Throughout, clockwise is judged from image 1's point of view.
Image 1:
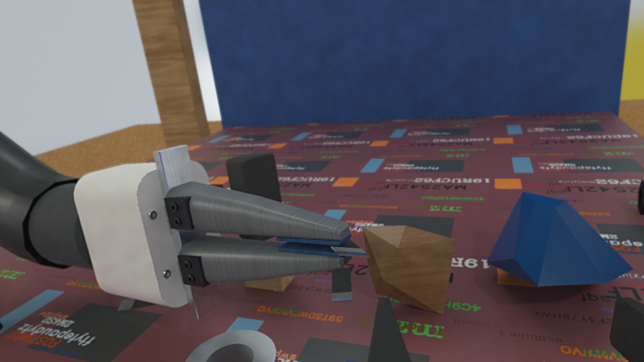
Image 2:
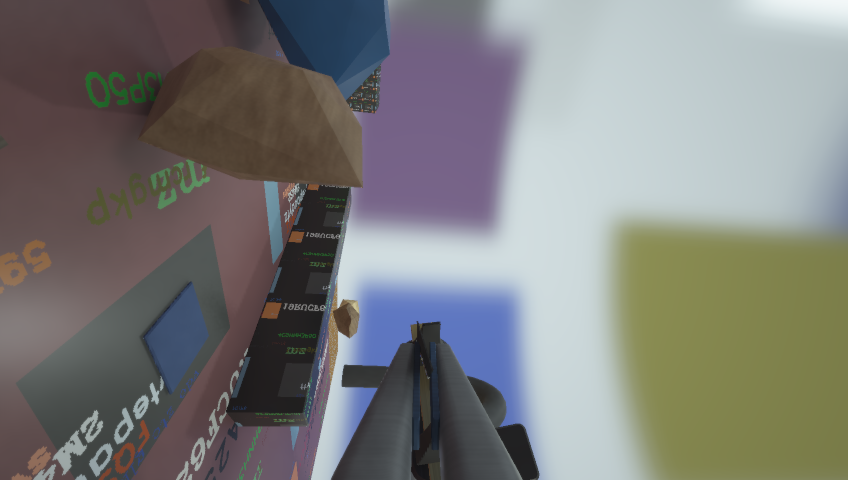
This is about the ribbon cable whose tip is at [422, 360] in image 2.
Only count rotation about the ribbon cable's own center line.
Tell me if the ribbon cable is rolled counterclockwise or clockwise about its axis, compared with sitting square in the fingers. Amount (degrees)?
Clockwise, 19°
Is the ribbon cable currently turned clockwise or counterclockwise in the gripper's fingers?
Clockwise
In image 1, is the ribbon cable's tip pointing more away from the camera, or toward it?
Toward
